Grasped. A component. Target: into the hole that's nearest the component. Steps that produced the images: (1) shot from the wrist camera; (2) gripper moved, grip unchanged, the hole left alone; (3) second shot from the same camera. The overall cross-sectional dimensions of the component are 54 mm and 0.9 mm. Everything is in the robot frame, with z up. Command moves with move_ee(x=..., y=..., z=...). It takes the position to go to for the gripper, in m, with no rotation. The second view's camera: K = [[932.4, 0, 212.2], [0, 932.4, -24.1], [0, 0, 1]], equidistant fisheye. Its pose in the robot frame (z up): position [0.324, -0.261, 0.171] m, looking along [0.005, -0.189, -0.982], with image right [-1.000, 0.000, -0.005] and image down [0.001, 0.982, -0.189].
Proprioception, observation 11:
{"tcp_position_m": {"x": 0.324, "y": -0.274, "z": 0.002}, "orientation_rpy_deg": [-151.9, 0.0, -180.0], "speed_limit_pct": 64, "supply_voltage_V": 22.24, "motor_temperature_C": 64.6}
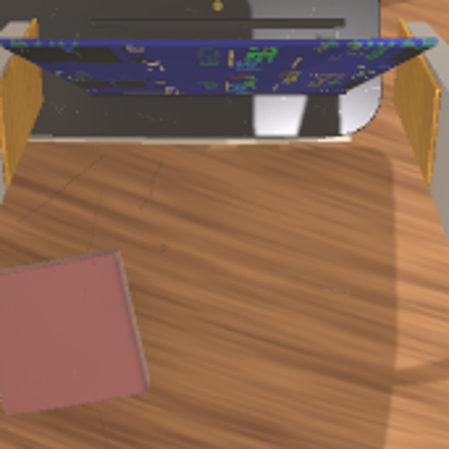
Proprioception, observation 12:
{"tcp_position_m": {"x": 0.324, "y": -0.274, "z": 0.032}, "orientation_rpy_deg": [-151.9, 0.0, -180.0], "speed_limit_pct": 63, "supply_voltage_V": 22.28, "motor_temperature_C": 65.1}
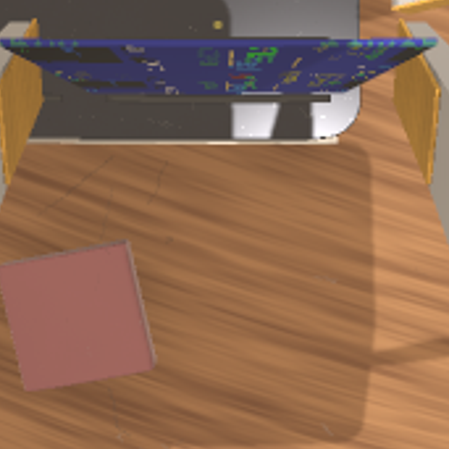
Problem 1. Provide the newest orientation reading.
[-151.9, 0.0, -180.0]
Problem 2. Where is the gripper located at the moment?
{"x": 0.324, "y": -0.274, "z": 0.032}
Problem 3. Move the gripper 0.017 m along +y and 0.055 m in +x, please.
move_ee(x=0.379, y=-0.257, z=0.032)
